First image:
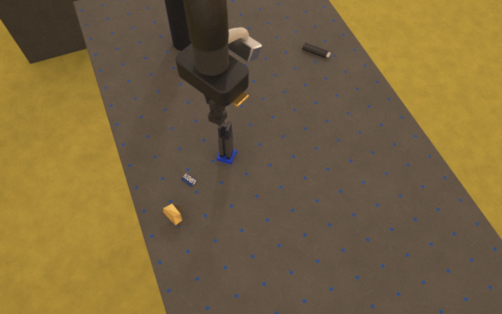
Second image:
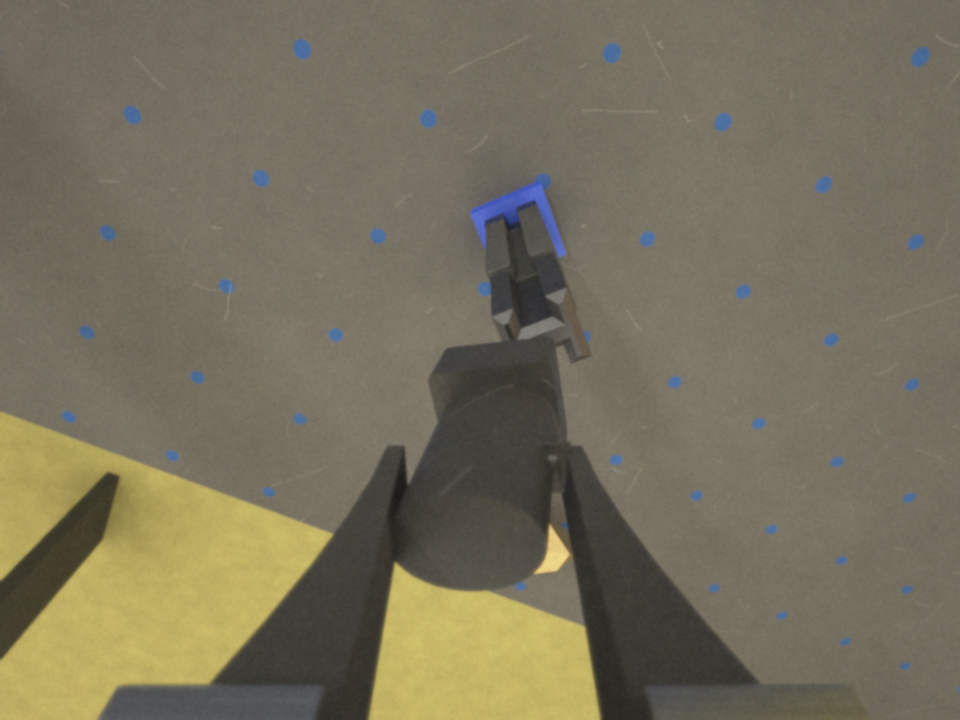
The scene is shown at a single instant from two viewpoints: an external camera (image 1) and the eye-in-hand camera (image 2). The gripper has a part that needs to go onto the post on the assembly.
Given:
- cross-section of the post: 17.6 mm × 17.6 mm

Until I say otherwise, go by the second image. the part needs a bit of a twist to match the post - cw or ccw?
ccw

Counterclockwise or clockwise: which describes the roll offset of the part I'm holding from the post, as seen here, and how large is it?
Clockwise, 12°.

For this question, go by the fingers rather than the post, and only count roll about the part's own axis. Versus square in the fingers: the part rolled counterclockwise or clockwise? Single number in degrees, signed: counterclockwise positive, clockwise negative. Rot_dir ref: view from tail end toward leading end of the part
10

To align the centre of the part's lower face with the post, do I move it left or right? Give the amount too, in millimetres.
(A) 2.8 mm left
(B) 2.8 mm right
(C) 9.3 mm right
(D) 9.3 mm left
C

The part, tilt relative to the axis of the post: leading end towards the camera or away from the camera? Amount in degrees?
away, 4°

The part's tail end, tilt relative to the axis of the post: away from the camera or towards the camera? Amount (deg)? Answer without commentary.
towards, 4°

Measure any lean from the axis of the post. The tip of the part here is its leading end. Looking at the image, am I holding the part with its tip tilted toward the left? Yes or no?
No

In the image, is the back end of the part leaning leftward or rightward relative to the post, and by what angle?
Leftward, 8°

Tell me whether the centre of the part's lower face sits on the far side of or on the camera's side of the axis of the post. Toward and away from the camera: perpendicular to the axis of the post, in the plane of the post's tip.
far side

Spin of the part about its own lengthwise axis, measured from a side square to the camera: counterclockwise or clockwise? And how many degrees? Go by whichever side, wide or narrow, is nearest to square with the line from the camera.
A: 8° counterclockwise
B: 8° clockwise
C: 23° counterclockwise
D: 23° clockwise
C
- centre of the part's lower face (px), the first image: (218, 118)
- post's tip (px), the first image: (224, 124)
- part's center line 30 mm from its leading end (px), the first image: (215, 105)
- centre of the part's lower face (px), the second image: (506, 392)
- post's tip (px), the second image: (543, 340)
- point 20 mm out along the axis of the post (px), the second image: (553, 383)
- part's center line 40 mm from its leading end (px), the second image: (471, 520)
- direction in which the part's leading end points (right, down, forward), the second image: [0.16, -0.40, 0.90]
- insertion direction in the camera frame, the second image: [0.00, -0.45, 0.89]
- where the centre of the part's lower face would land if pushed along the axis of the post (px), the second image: (504, 362)
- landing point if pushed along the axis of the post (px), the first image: (218, 123)

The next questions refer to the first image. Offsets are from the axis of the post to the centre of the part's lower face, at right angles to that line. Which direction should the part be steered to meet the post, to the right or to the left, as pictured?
It should be steered to the right.

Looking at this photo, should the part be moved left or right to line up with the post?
It should be moved right.

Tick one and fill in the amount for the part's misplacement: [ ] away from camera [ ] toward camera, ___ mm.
Away from camera, 2.3 mm

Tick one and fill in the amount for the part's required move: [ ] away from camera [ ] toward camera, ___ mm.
Toward camera, 2.3 mm
